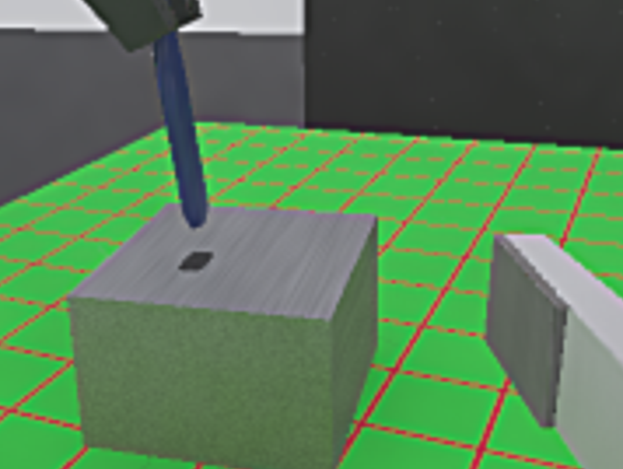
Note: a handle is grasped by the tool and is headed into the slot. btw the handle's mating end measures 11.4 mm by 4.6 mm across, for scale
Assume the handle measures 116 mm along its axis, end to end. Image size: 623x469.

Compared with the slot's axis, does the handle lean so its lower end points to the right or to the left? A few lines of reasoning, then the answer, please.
Lower end at [198, 224]
30 mm back along its center line: [177, 107]
If it were straight, that would be at [191, 107]
The difference has a component of 14.5 px to the left
At about 4.13 px/mm, that's 14.5 / 4.13 = 3.5 mm
Its top leans asin(3.5 / 30) = 7° that way, so its lower end points to the right
Answer: right
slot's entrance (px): [196, 261]
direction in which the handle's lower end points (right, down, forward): [0.17, 0.95, 0.25]
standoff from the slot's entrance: 9.0 mm
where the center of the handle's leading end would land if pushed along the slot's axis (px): [200, 257]
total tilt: 7°
